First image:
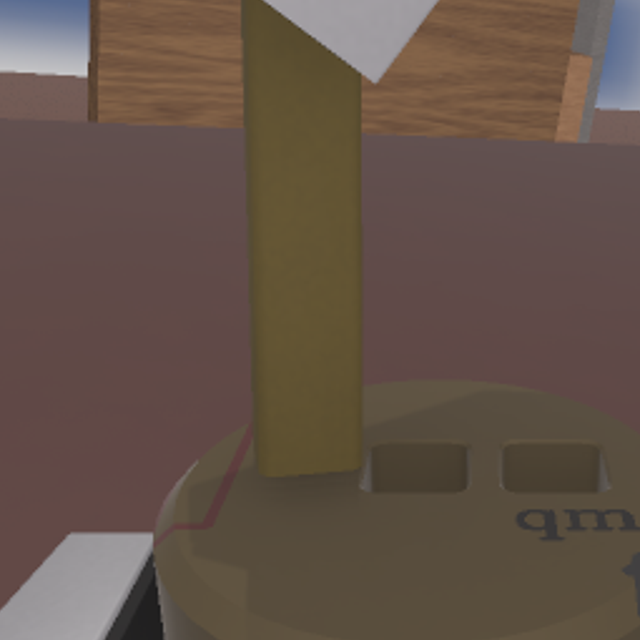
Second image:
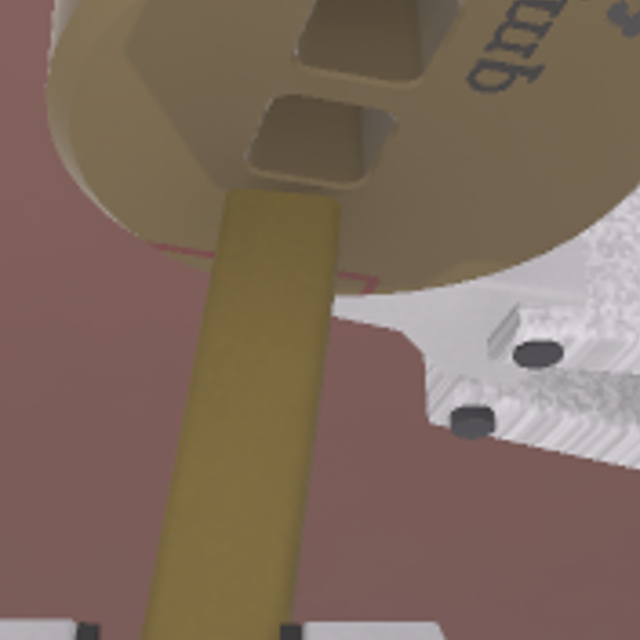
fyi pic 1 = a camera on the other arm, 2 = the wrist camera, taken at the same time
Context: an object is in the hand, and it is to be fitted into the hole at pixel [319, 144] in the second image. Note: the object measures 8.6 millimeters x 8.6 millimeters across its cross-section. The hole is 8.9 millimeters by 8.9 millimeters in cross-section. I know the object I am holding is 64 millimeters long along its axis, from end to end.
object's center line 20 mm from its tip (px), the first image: (303, 222)
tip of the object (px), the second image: (283, 228)

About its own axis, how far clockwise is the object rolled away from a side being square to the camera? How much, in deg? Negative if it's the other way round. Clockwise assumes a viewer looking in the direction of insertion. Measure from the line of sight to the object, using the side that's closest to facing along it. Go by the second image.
-6
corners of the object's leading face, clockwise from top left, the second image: (224, 186), (342, 197), (339, 268), (228, 257)

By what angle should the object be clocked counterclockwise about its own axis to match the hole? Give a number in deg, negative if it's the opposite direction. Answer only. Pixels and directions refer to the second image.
-17

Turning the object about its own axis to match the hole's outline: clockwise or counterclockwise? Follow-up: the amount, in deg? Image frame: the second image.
17 deg clockwise
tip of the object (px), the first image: (307, 455)
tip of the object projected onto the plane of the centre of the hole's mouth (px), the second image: (283, 218)

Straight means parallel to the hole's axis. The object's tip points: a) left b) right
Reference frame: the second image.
b

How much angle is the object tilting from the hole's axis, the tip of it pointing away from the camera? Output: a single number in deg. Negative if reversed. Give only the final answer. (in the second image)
+4

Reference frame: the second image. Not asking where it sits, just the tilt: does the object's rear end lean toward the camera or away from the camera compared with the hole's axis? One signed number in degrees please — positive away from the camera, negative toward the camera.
-4
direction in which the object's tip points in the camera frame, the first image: [-0.02, 0.98, 0.21]
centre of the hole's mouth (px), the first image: (417, 464)
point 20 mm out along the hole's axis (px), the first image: (411, 241)
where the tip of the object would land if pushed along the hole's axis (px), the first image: (307, 465)
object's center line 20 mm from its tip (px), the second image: (245, 462)
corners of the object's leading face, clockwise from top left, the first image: (251, 443), (348, 435), (366, 469), (260, 478)

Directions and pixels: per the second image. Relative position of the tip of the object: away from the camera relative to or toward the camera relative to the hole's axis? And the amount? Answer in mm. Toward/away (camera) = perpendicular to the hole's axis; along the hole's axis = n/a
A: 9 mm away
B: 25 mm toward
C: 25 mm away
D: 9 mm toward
A

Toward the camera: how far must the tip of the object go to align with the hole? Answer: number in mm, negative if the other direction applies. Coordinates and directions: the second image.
+9
